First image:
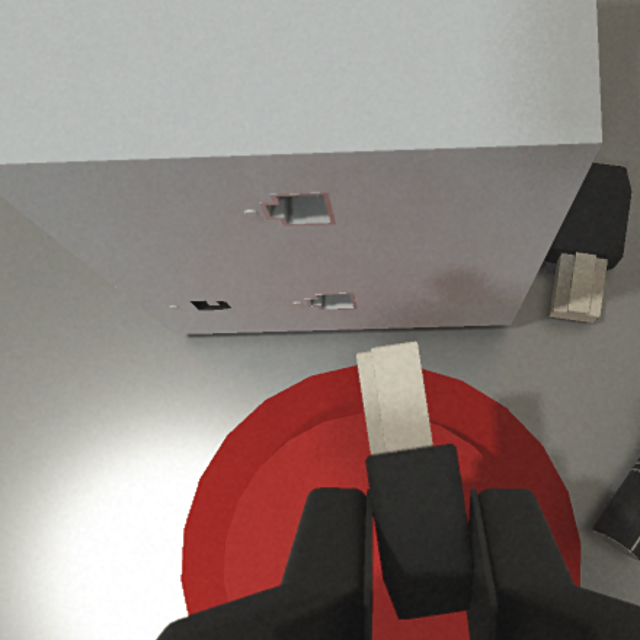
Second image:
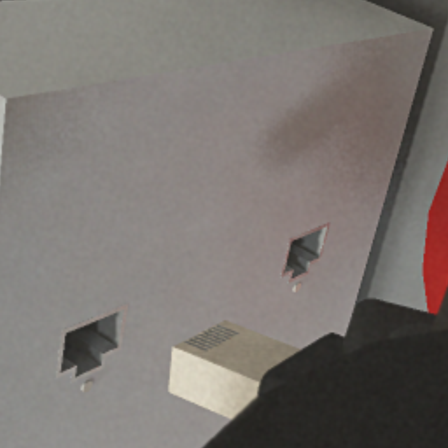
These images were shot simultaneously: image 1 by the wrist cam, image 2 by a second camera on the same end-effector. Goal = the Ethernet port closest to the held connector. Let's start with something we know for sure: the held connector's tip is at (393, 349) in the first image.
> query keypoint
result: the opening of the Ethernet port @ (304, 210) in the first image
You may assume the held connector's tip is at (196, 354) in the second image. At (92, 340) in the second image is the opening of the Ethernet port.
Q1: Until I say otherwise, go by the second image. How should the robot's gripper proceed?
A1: Swing the held connector's rear end 8 deg toward the bottom of the picture, pivoting on its tip. Twist it 2 deg anticlockwise, as seen from its rear end. Move the held connector 6.1 mm toward the bottom of the picture and 14.0 mm further from the camera. Then push it straight in.
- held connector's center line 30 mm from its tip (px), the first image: (423, 551)
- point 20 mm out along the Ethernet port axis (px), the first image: (306, 334)
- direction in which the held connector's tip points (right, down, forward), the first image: [-0.15, -0.99, 0.01]
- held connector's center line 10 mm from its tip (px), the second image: (258, 380)
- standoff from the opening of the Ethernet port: 24.1 mm
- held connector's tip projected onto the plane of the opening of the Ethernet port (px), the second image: (68, 275)
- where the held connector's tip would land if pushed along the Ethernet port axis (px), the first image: (389, 190)
